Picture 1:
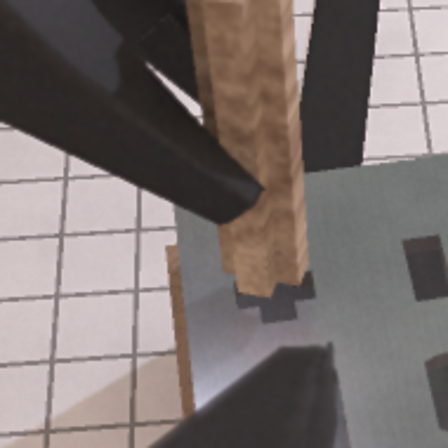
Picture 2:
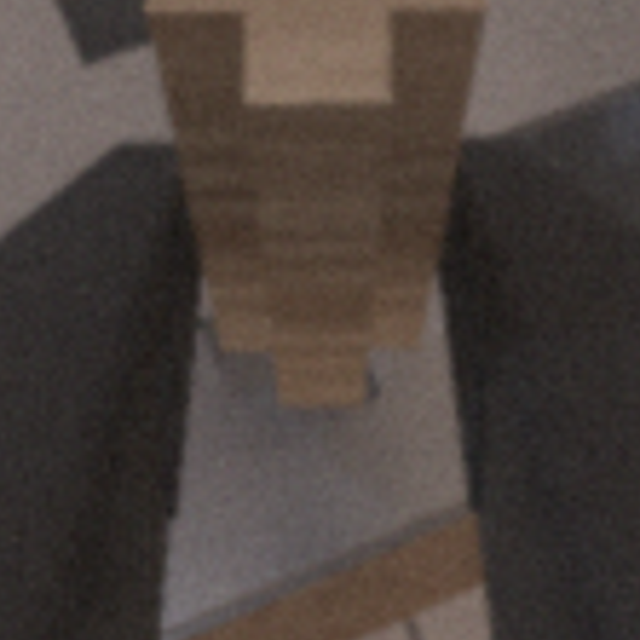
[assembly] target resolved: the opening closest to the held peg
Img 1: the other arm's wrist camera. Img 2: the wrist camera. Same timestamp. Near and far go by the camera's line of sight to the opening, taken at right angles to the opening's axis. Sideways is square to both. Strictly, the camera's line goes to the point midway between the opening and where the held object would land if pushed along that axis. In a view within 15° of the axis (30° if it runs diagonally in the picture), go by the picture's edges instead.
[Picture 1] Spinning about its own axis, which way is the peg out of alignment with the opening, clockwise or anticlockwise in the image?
It's out clockwise.

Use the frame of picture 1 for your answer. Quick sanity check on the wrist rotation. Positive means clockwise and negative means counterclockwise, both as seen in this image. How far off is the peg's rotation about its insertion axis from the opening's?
24°

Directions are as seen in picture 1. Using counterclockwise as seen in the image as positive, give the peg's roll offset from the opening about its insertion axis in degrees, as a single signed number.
-24

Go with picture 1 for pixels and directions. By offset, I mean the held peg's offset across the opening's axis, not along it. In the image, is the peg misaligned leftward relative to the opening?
Yes

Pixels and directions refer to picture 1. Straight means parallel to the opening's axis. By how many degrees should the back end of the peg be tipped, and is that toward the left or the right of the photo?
3°, toward the left.

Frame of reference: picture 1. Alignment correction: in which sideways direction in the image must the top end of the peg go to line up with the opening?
Left

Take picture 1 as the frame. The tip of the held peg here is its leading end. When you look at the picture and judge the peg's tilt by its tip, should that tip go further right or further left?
The tip should go further right.

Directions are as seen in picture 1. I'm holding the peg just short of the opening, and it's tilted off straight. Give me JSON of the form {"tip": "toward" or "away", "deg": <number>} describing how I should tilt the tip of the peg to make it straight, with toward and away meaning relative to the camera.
{"tip": "away", "deg": 8}
